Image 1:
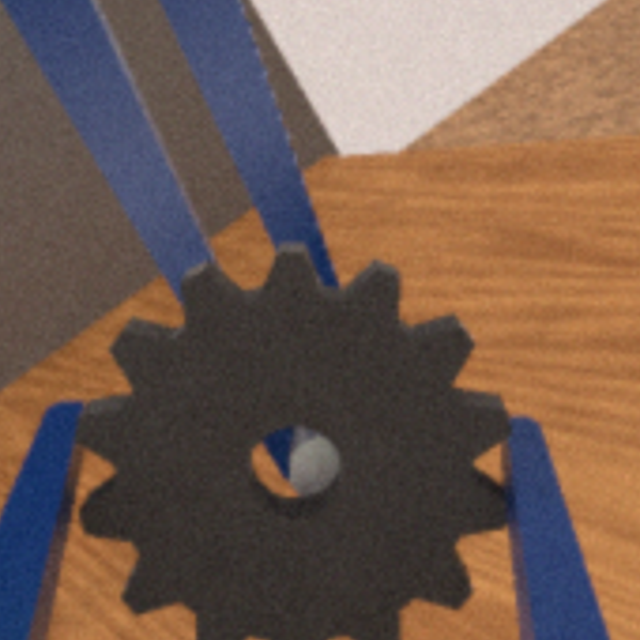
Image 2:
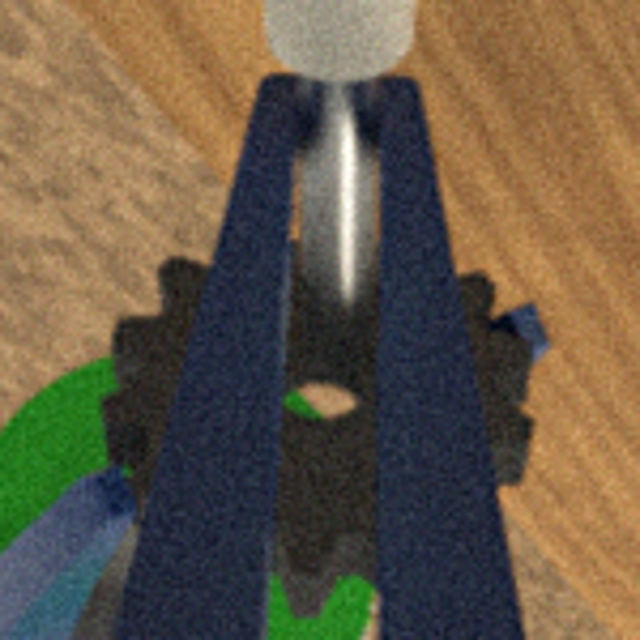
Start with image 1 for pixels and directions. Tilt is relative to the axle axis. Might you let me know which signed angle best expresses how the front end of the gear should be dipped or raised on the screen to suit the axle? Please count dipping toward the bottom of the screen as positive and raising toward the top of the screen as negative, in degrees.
+3°

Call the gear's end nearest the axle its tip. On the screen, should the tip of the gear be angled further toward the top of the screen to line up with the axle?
No

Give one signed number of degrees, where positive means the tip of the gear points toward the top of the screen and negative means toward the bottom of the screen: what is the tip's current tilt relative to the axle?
3

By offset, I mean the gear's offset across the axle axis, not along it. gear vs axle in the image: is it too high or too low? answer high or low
high

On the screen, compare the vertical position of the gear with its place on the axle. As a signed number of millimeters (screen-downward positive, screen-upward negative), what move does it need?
+2.1 mm

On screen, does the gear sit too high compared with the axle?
Yes

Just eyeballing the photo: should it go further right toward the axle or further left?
It should go further right.

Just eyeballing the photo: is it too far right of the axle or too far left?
It's too far left.

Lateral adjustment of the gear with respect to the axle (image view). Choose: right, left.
Right
